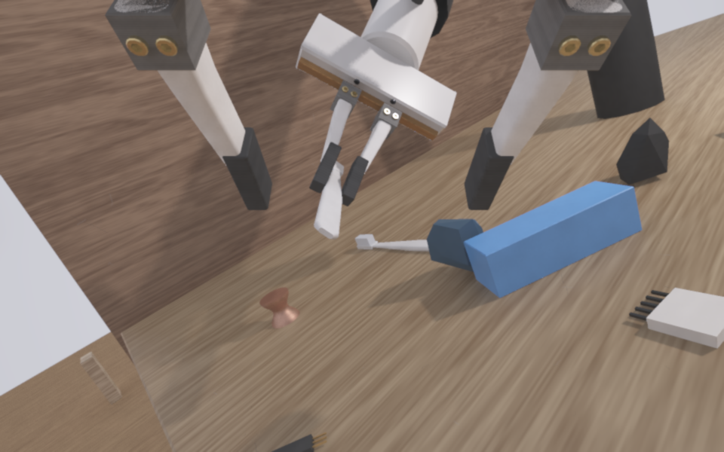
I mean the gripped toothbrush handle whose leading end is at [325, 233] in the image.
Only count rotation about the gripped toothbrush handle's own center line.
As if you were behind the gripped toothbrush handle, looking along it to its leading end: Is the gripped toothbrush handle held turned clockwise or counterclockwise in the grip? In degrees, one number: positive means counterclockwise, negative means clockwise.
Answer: 10.2
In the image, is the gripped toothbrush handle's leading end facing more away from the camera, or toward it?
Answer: Toward
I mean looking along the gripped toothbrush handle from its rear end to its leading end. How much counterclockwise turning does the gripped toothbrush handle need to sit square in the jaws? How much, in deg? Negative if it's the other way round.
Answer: -10.2
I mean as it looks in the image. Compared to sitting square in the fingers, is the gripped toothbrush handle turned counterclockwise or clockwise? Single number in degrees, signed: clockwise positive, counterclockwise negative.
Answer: 10.2
